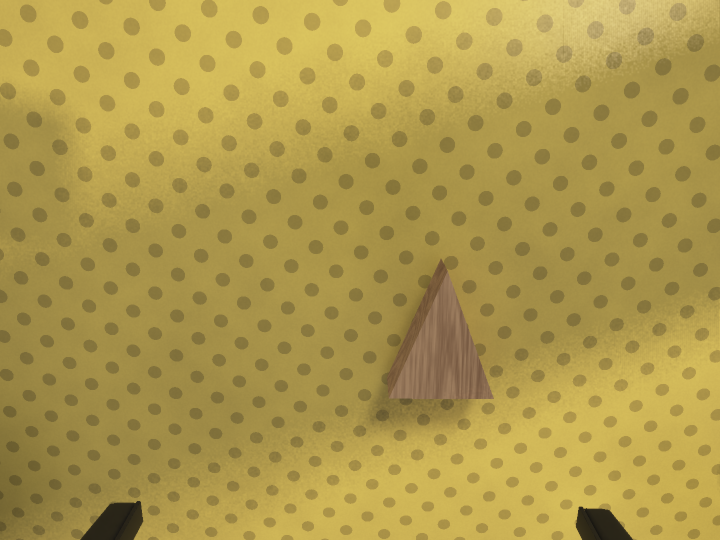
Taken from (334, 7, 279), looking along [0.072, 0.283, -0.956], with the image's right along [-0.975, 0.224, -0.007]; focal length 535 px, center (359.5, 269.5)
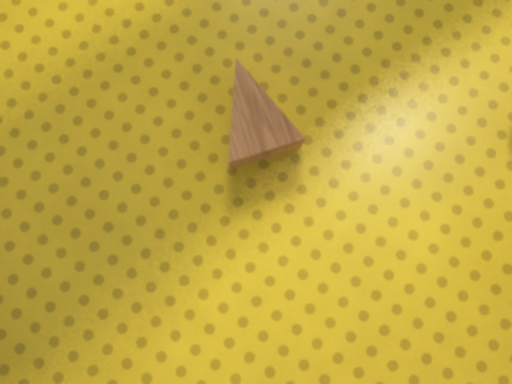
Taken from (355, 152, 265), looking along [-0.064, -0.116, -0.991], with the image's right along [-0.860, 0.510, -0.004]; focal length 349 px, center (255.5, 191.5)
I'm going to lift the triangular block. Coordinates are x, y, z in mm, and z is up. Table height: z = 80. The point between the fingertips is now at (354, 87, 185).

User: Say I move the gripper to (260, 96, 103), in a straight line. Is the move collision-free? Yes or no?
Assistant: Yes

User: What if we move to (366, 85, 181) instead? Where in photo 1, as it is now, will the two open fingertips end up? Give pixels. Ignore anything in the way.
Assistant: (92, 500) and (511, 505)

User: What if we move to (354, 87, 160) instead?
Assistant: (180, 440) and (539, 444)

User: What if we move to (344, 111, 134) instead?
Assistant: (261, 448) and (552, 451)

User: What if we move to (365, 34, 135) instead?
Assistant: (109, 232) and (443, 236)

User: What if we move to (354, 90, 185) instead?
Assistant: (148, 524) and (578, 529)
